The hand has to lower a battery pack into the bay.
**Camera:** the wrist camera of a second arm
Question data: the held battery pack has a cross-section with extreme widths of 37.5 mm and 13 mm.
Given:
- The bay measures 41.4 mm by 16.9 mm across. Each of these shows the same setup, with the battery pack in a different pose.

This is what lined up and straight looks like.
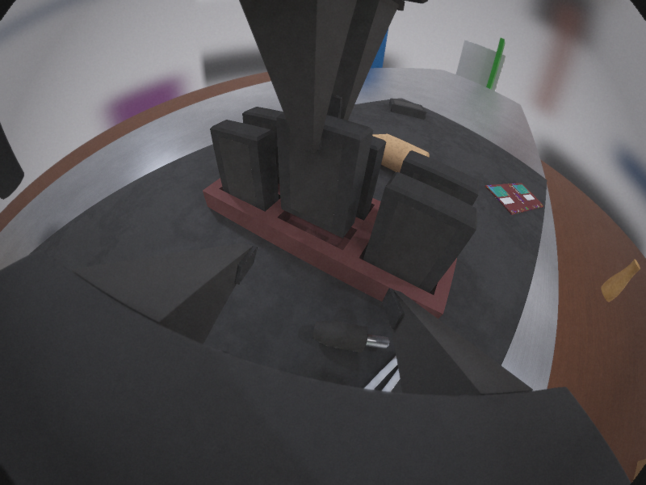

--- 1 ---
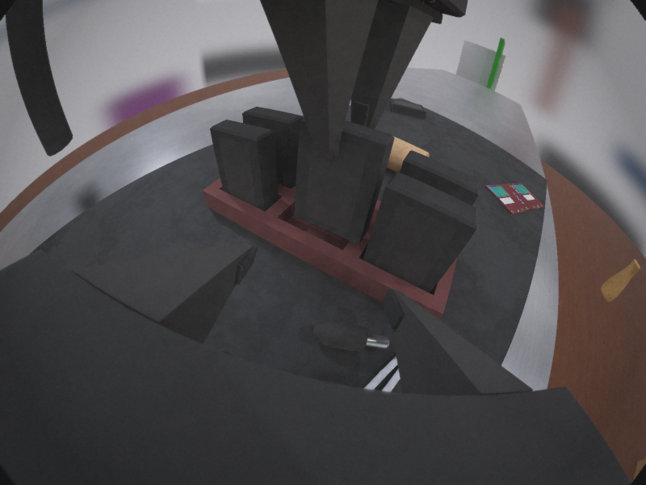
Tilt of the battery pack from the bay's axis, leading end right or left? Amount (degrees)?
2° left
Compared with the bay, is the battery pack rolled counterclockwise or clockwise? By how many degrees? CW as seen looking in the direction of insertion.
2° counterclockwise
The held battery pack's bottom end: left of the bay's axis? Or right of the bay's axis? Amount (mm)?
7.5 mm right
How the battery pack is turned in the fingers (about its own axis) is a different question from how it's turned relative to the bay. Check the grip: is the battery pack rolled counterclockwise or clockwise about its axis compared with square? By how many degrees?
15° counterclockwise
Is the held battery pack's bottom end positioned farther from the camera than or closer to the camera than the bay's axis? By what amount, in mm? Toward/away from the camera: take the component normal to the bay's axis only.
2.5 mm closer
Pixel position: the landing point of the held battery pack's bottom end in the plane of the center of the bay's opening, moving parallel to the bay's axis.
(330, 228)
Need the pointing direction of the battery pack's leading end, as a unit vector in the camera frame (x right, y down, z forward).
[-0.11, 0.71, 0.70]

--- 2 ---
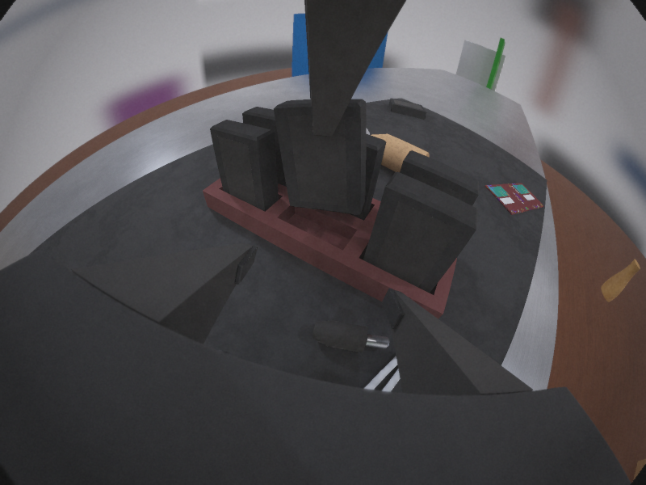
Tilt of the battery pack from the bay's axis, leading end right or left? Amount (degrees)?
8° right
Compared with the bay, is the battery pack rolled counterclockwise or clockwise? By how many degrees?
13° counterclockwise
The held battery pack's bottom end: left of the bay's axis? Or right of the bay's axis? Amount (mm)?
5.0 mm right
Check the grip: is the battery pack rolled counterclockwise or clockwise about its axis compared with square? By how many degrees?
22° clockwise
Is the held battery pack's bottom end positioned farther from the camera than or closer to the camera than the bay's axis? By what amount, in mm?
4.4 mm farther
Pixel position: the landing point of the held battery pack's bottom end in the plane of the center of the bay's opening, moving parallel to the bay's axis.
(326, 218)
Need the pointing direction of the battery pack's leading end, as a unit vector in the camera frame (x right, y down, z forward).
[0.07, 0.74, 0.67]

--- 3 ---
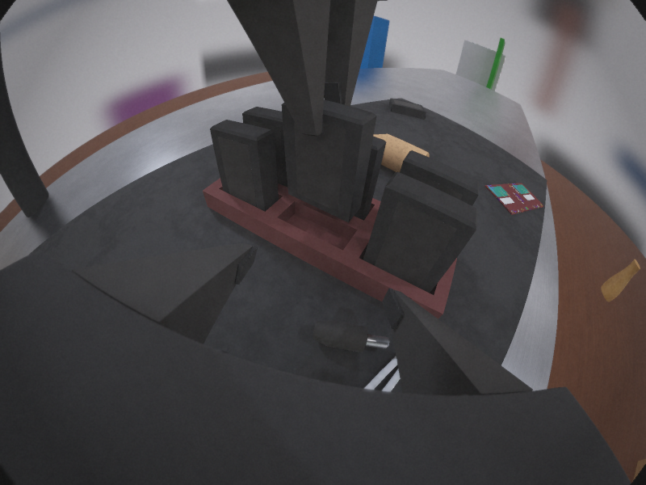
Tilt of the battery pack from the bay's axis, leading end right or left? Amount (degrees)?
2° right
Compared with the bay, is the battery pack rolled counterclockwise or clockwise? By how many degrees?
2° clockwise
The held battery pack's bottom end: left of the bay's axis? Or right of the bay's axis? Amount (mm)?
2.8 mm right
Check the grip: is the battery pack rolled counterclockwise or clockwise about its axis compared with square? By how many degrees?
0°
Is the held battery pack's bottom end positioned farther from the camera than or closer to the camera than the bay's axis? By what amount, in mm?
7.1 mm farther
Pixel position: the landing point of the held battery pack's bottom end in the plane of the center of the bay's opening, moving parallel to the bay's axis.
(322, 214)
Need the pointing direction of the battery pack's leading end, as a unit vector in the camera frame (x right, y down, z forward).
[-0.03, 0.61, 0.79]
